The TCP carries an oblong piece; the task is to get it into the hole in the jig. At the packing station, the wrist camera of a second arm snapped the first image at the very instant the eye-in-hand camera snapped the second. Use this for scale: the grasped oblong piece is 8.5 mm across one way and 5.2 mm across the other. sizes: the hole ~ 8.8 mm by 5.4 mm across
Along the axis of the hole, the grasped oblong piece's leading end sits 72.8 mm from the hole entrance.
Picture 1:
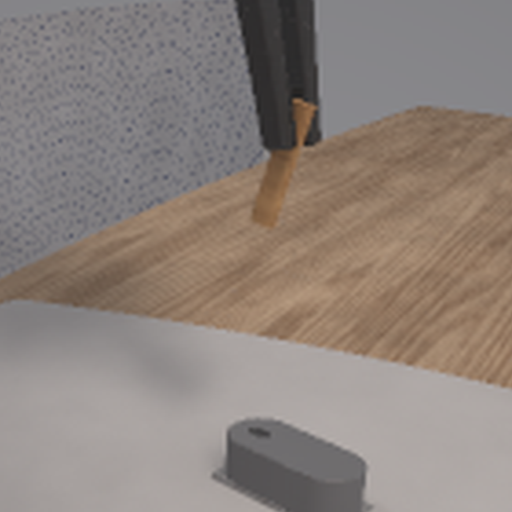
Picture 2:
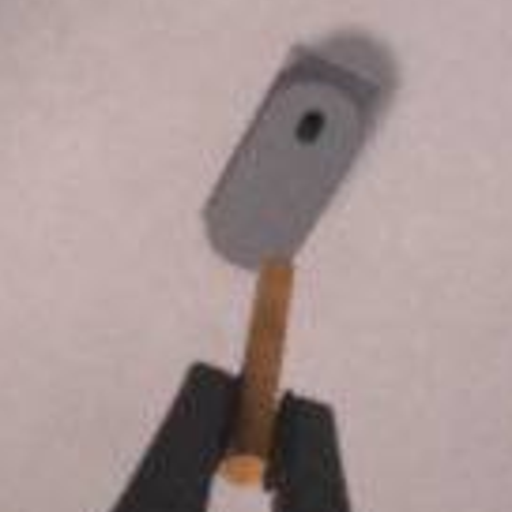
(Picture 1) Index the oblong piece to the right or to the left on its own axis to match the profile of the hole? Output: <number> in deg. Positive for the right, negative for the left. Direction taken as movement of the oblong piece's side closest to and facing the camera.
-7
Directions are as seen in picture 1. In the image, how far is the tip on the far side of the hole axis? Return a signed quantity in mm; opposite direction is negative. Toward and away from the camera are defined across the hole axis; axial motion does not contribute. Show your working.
Picture 1: tip at [262, 222], hole at [259, 432]
Picture 2: tip at [276, 273], hole at [310, 127]
Let g be the gap along the axis, d the offset away from picture 1's camera, and s the offset to the right in picture 1
s ≈ -2.0 mm
In picture 1 it looks 64.6 mm out along the axis: 0.9 g + 0.44 d = 64.6
In picture 2 it looks -2.8 mm across the axis (right is positive): 0.94 d + 0.34 s = -2.8
Solving: g = 72.9 mm, d = -2.3 mm
=> -2.3
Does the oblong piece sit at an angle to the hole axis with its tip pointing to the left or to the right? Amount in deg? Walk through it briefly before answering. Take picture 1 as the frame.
Tip at [262, 222]
30 mm back along its center line: [292, 133]
If it were straight, that would be at [265, 126]
The difference has a component of 27.0 px to the right
At about 3.44 px/mm, that's 27.0 / 3.44 = 7.8 mm
Its back end leans asin(7.8 / 30) = 15° that way, so its tip points to the left
=> 15° left
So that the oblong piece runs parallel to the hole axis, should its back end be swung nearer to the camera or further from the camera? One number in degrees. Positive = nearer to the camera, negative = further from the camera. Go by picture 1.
-7
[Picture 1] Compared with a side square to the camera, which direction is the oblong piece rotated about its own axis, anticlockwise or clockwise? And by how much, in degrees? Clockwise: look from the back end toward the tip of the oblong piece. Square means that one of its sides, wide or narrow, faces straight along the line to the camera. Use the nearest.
Hard to tell from this view: somewhere between 81° clockwise and 20° clockwise. I'd look again from closer, or from another side.
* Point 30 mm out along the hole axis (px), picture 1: [263, 350]
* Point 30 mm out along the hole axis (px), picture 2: [304, 178]
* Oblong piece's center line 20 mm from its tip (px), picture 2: [261, 364]
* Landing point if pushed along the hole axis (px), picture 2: [298, 121]
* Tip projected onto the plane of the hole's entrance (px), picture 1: [253, 435]
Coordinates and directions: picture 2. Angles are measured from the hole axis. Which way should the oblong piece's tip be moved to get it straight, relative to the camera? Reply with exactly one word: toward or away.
away
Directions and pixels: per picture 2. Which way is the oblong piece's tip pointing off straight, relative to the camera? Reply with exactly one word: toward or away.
toward
